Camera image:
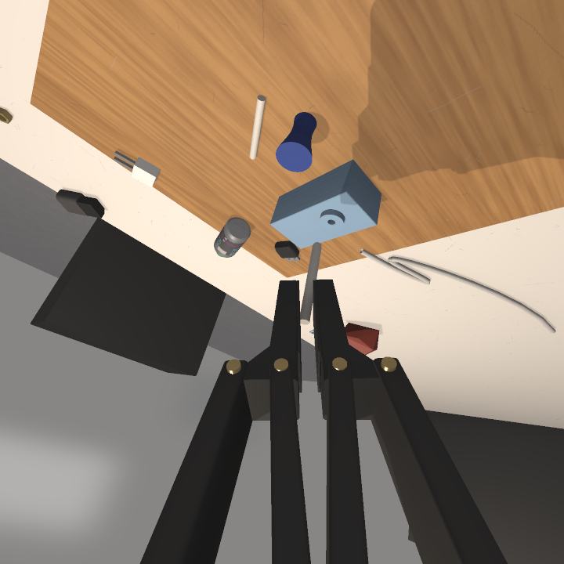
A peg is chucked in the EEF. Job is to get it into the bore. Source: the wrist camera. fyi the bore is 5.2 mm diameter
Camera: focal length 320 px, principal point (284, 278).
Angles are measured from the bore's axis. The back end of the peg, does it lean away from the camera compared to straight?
No

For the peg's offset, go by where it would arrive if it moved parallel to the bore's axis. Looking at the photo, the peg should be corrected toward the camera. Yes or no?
No

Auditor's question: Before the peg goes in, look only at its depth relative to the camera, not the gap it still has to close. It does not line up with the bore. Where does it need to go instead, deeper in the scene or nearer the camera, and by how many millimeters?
Deeper in the scene, 34.6 mm

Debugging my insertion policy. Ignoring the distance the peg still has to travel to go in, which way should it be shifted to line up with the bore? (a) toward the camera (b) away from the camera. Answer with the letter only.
b

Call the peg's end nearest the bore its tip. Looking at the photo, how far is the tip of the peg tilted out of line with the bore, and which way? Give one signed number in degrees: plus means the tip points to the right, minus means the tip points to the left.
-3°

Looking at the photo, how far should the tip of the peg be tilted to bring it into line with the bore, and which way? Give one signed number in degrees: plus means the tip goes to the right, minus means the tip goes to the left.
3°

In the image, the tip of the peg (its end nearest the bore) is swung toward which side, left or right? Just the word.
left
